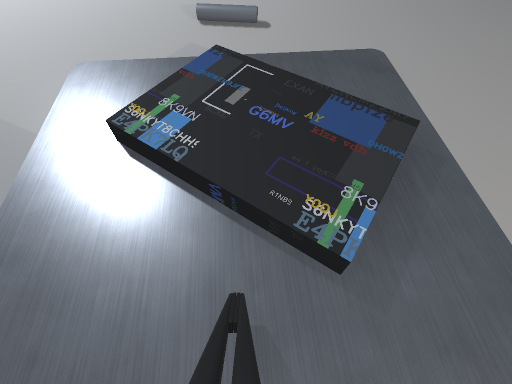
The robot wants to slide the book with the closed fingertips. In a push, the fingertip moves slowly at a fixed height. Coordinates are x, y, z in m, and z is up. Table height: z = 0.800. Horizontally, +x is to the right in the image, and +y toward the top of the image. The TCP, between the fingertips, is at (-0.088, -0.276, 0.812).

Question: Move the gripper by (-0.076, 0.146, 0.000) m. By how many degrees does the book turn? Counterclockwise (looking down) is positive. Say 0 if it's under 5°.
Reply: -14

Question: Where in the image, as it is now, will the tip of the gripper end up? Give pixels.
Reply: (156, 122)

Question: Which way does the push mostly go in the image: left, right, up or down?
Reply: up

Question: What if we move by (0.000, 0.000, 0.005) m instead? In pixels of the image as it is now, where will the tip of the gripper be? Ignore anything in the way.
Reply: (236, 294)

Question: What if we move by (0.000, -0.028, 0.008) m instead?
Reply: (233, 351)

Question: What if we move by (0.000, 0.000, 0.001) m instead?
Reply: (236, 296)
